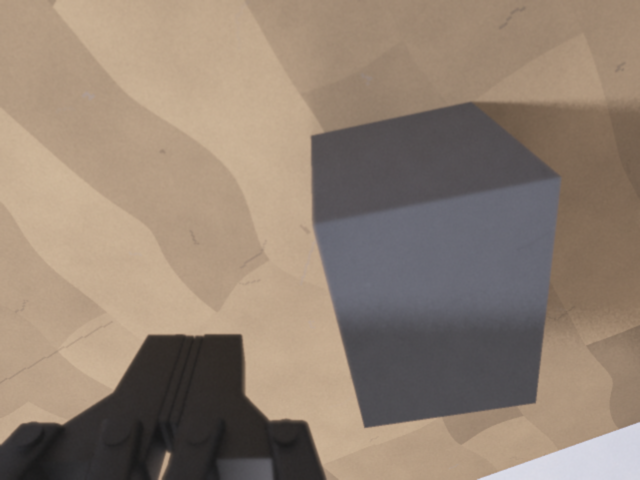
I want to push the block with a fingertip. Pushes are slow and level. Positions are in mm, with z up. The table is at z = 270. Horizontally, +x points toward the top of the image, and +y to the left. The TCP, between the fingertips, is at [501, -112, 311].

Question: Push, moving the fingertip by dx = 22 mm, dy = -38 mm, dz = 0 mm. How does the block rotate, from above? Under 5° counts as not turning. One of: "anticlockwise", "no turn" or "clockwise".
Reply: clockwise

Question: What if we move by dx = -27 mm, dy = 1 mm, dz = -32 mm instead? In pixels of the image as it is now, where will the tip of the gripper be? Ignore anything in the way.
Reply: [227, 335]

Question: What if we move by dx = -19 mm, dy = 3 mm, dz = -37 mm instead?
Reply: [222, 306]

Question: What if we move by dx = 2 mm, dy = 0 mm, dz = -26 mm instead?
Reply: [216, 276]

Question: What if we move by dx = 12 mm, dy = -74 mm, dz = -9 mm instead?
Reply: [507, 279]

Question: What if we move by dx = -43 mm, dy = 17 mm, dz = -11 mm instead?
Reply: [171, 420]

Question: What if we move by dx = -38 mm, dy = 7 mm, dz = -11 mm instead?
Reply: [201, 408]
